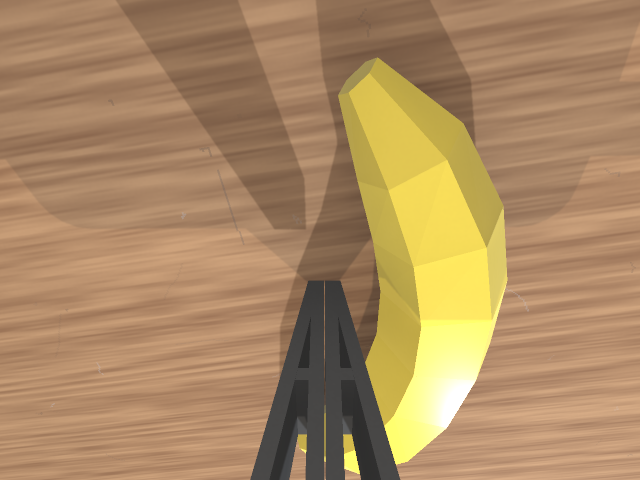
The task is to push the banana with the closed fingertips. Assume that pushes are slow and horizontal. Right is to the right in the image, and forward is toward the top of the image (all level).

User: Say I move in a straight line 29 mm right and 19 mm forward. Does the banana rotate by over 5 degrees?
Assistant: Yes

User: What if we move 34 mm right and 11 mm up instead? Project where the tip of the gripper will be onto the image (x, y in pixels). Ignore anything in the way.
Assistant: [481, 336]
